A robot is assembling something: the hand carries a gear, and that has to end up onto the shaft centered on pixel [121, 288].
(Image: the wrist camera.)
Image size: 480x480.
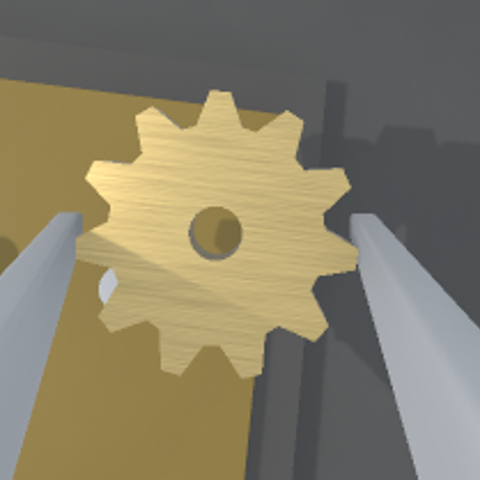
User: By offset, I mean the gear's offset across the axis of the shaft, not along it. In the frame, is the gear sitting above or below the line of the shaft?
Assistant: Above

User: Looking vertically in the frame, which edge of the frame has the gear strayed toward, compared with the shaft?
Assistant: The top edge

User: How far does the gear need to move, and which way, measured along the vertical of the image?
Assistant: 11.1 mm toward the bottom

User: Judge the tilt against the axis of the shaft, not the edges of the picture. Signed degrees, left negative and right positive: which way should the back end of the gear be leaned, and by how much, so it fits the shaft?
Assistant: +8°

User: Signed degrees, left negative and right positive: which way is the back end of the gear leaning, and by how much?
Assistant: -8°

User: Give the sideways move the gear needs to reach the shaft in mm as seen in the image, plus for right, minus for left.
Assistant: -18.0 mm

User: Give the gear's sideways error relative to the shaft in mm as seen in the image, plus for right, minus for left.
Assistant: +18.0 mm

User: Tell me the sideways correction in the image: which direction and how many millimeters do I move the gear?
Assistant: Left, 18.0 mm

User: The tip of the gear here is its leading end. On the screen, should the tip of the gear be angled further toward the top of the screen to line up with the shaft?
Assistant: No
